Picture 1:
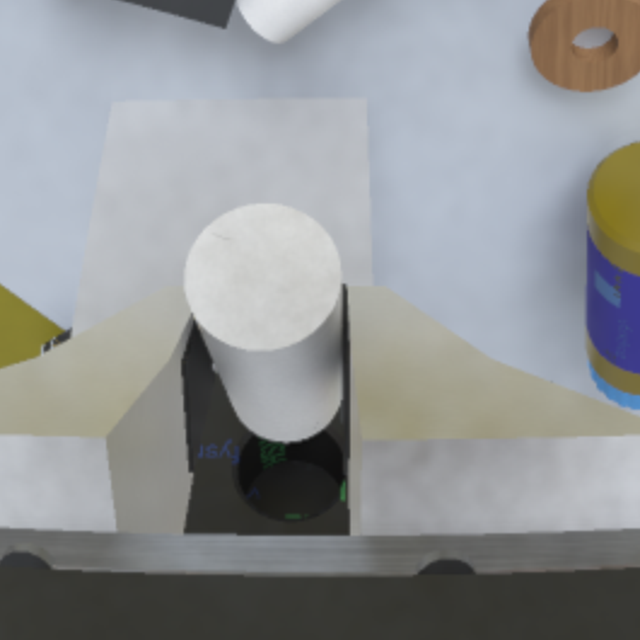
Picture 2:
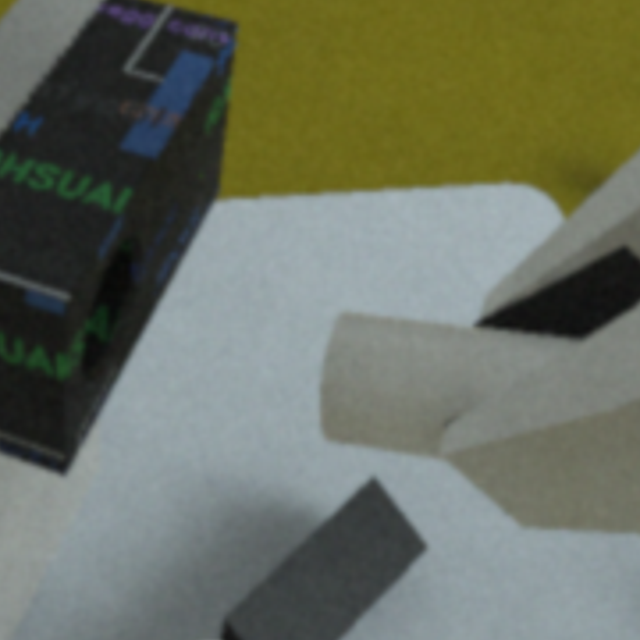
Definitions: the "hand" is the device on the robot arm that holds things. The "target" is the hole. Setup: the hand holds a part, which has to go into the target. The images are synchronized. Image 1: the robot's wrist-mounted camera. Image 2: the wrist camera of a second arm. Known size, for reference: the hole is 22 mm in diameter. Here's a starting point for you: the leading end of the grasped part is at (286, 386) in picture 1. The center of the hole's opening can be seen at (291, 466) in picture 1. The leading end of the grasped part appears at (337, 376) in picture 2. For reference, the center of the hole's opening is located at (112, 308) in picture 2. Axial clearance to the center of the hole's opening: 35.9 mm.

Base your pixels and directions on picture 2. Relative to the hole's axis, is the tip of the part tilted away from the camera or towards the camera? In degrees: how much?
away, 9 degrees
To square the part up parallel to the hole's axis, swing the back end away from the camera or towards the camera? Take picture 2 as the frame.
away
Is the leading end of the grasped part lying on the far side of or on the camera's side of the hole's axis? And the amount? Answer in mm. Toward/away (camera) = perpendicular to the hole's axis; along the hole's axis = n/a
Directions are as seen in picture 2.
camera's side, 1.2 mm
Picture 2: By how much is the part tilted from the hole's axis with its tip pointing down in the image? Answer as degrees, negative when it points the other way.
10
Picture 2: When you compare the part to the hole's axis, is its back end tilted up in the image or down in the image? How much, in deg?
up, 10 degrees
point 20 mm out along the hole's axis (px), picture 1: (287, 421)
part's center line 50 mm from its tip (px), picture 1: (262, 276)
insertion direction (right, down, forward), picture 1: [0.00, 0.55, 0.83]
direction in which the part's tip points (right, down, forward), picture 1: [0.02, 0.35, 0.94]
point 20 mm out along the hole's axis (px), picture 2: (234, 347)
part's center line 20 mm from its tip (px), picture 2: (477, 396)
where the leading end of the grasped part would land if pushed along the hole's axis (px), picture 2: (112, 303)
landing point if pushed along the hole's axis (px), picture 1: (292, 472)
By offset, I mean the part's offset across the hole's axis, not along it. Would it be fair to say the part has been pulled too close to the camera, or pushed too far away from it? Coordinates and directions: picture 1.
pulled
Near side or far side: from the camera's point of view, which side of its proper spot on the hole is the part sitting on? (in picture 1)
Near side
